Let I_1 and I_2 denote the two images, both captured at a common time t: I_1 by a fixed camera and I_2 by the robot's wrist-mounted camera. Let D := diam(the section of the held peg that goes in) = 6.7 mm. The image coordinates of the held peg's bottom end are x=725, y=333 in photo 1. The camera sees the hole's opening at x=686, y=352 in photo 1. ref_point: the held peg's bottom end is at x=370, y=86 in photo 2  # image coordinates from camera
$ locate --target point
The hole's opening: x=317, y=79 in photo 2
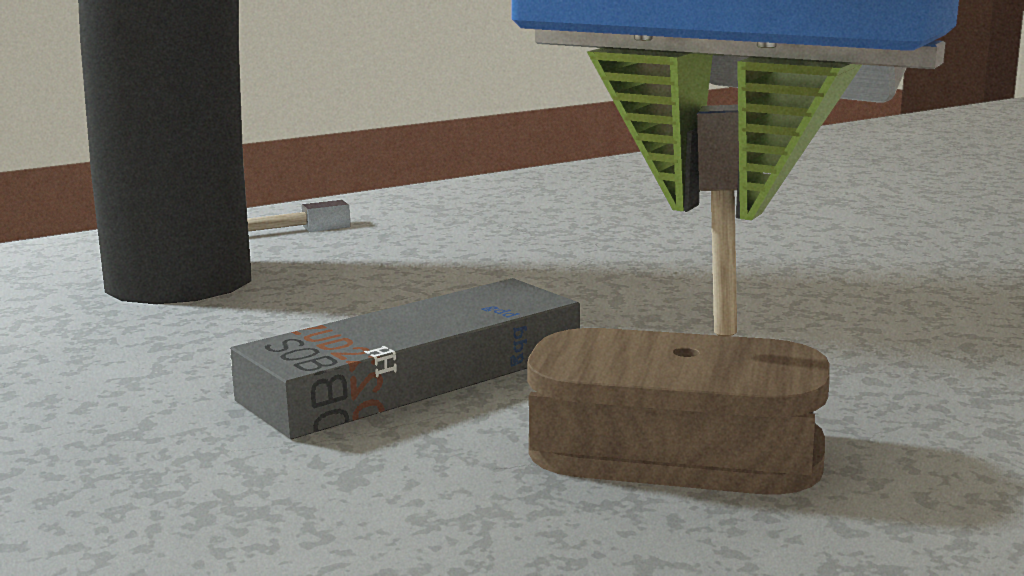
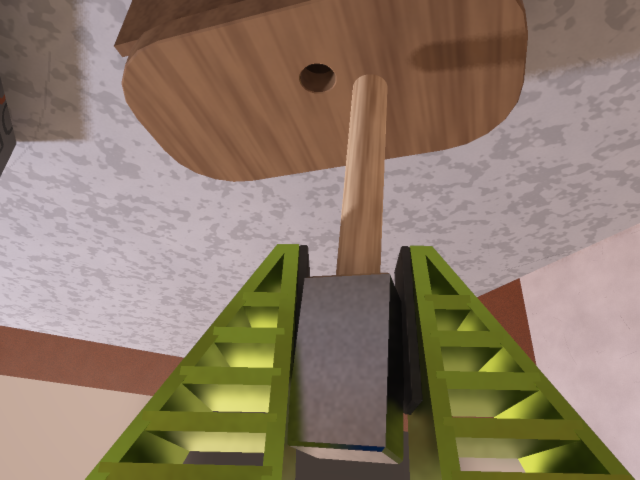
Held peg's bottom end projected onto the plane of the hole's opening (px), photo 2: x=369, y=64
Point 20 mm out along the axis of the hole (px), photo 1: x=687, y=288
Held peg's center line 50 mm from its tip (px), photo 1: x=722, y=165
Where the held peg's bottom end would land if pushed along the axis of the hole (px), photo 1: x=724, y=353
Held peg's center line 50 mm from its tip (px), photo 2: x=354, y=329
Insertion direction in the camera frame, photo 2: [0.04, -0.86, 0.51]
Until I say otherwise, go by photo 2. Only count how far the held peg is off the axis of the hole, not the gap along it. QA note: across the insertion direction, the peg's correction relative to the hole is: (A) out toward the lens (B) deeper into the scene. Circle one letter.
B
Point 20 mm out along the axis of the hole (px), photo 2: x=313, y=151
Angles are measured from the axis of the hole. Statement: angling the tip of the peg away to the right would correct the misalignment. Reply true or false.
false
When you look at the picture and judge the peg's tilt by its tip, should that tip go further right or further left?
The tip should go further left.
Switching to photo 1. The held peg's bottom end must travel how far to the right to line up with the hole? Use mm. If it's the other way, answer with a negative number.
-11.3
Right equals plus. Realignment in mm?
-11.3 mm
